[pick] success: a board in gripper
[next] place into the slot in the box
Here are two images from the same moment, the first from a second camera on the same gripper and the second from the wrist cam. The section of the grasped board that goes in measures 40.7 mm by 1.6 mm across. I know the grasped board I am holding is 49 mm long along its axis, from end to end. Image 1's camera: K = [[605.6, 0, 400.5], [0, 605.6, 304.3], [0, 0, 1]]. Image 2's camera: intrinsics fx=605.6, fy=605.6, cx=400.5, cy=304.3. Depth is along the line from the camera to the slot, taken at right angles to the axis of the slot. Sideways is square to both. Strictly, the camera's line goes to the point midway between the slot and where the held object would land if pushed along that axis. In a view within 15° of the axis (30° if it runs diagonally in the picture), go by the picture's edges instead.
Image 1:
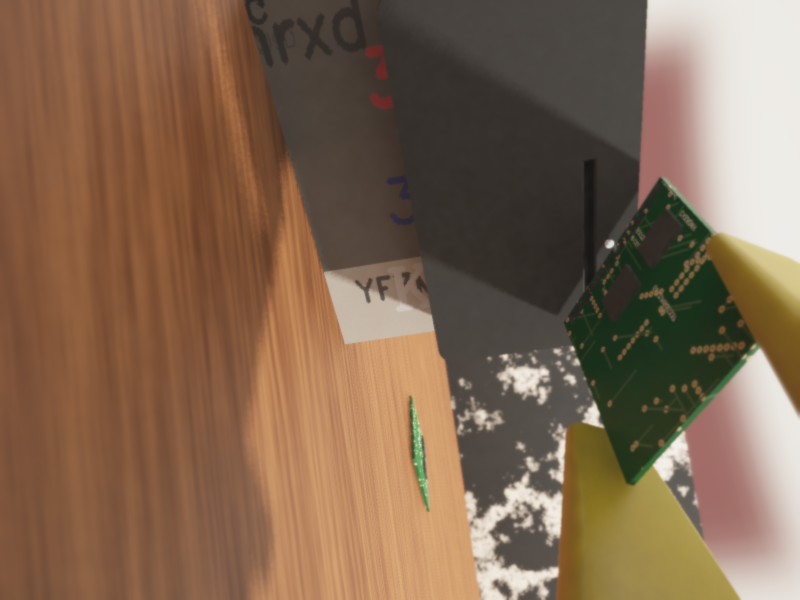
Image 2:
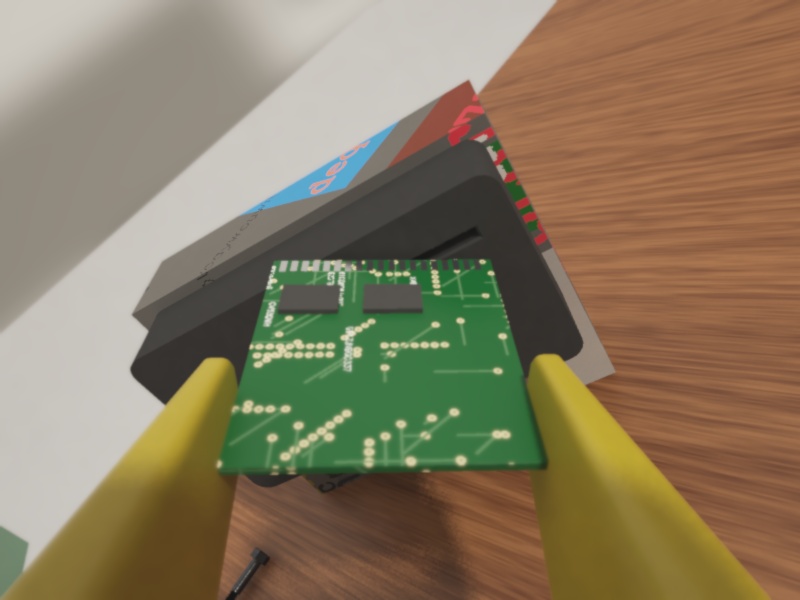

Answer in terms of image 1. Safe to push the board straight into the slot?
No. Twist the board 31° counterclockwise, as seen from its back end. Move the board 3 mm left and 4 mm towards the camera. Then push it straight in.
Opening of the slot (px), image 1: (589, 246)
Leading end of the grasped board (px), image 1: (610, 255)
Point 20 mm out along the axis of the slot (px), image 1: (616, 294)
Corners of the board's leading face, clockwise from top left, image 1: (659, 176), (665, 179), (569, 323), (563, 321)
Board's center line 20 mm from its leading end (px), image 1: (640, 305)
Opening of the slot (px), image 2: (383, 281)
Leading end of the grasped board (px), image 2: (382, 263)
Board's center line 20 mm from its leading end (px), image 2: (383, 326)
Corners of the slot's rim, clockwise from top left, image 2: (294, 321), (475, 228), (480, 237), (300, 328)
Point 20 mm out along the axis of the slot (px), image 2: (384, 345)
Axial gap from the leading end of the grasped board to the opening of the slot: 2 mm
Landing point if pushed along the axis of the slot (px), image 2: (382, 259)
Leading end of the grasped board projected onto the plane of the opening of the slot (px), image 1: (609, 252)
